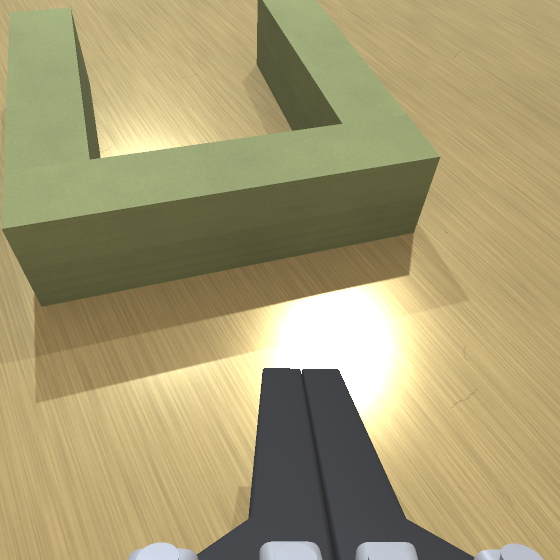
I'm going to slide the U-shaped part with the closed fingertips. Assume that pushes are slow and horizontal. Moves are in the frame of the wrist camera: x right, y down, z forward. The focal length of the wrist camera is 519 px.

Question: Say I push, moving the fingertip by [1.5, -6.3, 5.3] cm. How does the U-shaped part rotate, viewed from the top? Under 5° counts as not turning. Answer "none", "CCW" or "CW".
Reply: CCW
